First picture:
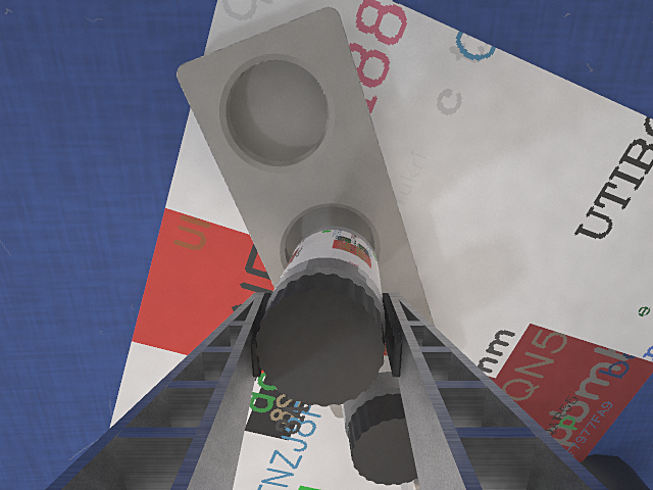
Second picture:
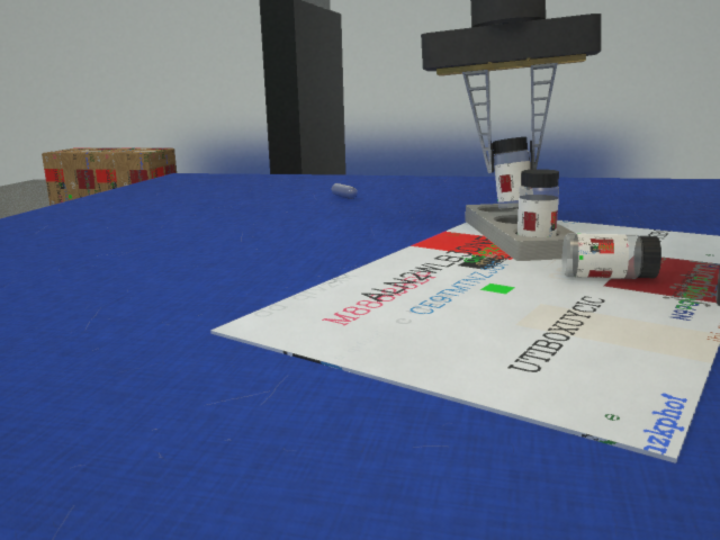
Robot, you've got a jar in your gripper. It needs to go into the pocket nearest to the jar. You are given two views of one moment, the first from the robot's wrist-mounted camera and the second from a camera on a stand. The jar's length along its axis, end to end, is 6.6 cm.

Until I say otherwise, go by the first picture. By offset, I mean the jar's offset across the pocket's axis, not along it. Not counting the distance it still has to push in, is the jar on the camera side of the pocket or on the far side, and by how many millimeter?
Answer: On the far side, 1.7 mm.
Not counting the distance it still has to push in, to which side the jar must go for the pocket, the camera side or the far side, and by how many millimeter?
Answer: To the camera side, 1.7 mm.
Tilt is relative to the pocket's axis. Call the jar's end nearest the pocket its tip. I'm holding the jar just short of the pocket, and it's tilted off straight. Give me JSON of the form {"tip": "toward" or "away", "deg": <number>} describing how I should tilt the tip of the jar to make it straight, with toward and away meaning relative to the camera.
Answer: {"tip": "toward", "deg": 9}
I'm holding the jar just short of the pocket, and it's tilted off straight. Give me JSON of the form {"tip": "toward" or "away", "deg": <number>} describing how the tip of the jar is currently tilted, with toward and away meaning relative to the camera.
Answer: {"tip": "away", "deg": 9}
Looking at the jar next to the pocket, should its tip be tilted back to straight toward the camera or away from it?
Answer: Its tip should be tilted back toward the camera.
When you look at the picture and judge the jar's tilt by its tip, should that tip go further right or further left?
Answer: The tip should go further left.
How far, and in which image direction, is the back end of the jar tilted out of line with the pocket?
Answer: 7° to the left
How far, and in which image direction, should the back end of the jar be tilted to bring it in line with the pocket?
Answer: 7° to the right
